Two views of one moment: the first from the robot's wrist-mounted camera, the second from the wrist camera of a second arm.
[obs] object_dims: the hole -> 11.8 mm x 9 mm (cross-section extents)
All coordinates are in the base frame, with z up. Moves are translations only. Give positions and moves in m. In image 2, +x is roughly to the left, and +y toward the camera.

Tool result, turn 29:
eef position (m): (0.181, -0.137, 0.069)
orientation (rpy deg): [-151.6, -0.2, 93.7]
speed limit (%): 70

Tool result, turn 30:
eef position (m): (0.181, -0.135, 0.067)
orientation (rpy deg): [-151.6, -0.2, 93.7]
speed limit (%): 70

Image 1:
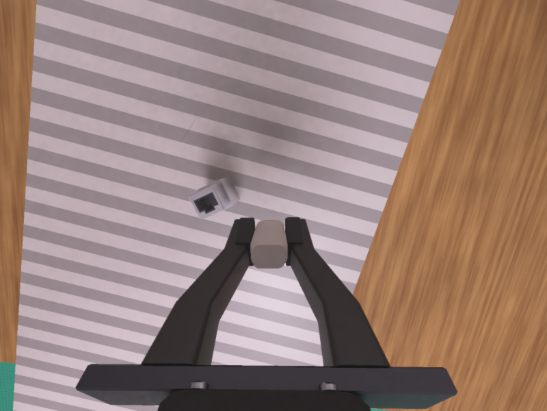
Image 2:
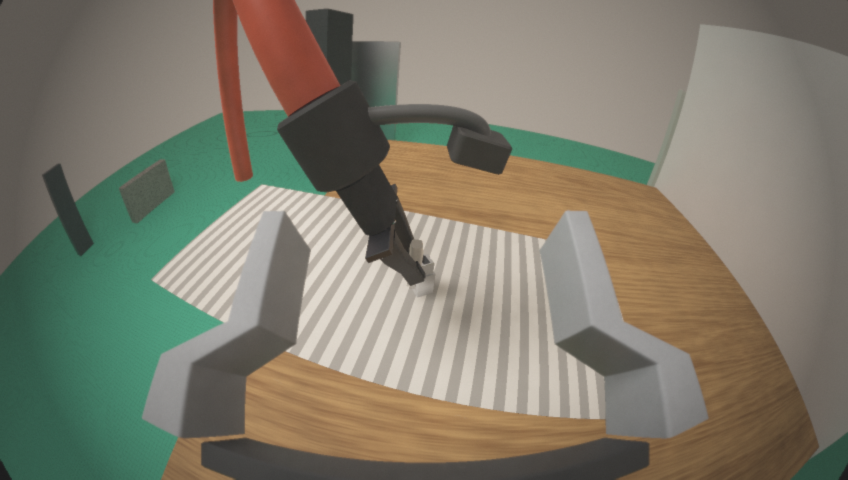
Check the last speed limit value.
70%
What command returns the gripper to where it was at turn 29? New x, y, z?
(0.181, -0.137, 0.069)
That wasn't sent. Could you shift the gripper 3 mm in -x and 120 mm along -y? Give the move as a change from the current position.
(-0.003, -0.120, 0.000)
